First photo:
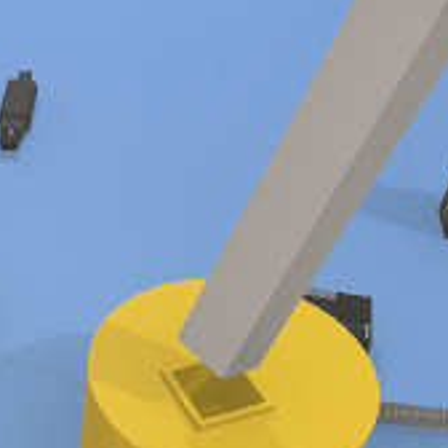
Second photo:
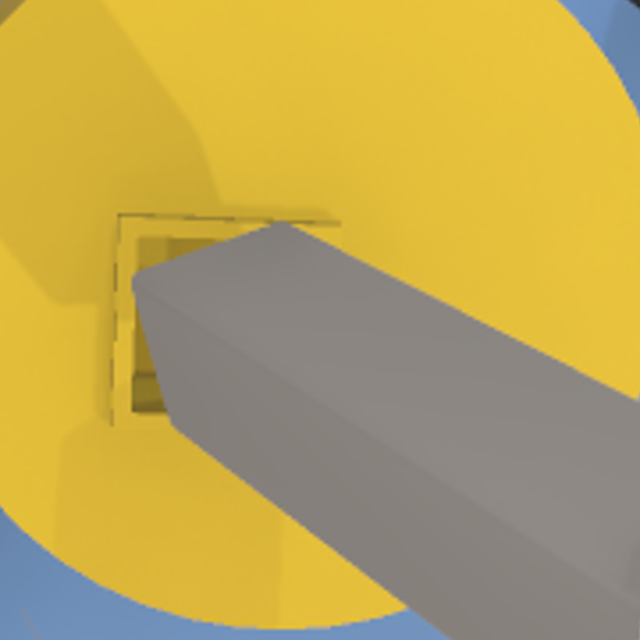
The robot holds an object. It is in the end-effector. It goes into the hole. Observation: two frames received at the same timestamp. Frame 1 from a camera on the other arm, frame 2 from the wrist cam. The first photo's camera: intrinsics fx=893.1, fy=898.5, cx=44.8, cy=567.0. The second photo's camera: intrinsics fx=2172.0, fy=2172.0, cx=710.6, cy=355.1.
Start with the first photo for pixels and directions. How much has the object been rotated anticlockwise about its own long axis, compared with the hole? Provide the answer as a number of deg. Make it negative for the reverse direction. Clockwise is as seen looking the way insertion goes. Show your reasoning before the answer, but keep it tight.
Across its leading end, its midline runs from (195, 330) to (241, 372)
Matched to the hole, that would run from (202, 330) to (234, 373)
So it's rolled about 18° anticlockwise
So: +18

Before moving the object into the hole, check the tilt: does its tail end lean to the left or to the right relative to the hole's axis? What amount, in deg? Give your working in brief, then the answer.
Leading end at (218, 351)
50 mm back along its center line: (307, 197)
If it were straight, that would be at (256, 199)
The difference has a component of 49.5 px to the right
At about 3.96 px/mm, that's 49.5 / 3.96 = 12.5 mm
Its tail end leans asin(12.5 / 50) = 14° that way, so its leading end points to the left
So: 14 deg right

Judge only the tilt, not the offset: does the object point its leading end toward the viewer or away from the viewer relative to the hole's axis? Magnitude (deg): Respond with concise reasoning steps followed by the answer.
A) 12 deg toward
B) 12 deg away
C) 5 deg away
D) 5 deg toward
If it were straight, the object would be seen about 50° from end-on
It's seen about 62° from end-on
Its tail end leans 62 - 50 = 12° away from the viewer, so its leading end points toward the viewer
So: A

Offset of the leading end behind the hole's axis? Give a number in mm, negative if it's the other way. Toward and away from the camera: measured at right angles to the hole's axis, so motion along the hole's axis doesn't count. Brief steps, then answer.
The first photo: leading end at (218, 351), hole at (217, 386)
The second photo: leading end at (231, 325), hole at (227, 328)
Let g be the gap along the axis, d the offset away from the first photo's camera, and s the offset to the right in the first photo
s ≈ -2.4 mm
In the first photo it looks 9.9 mm out along the axis: 0.74 g + 0.67 d = 9.9
In the second photo it looks 0.5 mm across the axis (right is positive): 0.84 d + 0.54 s = 0.5
Solving: g = 11.4 mm, d = 2.1 mm
So: +2.1

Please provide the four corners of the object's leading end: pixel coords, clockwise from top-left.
(175, 336), (215, 325), (260, 366), (221, 379)

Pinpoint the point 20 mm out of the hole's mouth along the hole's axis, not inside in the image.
(230, 335)

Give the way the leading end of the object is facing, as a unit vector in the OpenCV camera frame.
[-0.32, 0.63, 0.71]

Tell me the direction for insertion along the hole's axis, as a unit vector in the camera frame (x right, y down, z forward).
[-0.03, 0.57, 0.82]

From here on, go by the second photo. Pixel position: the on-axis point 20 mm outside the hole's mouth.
(240, 370)

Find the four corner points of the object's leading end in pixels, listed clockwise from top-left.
(127, 274), (289, 217), (328, 372), (173, 433)

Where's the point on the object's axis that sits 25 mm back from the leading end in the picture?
(322, 383)

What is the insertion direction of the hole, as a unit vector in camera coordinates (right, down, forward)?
[-0.28, -0.25, 0.93]

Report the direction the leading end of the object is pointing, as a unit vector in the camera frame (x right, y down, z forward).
[-0.56, -0.26, 0.79]

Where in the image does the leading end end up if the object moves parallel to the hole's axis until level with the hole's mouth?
(224, 302)

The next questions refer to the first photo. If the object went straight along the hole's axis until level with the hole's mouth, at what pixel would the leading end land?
(211, 380)

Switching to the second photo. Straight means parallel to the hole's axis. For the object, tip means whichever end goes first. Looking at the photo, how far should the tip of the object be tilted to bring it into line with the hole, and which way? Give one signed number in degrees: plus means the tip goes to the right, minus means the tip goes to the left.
18°
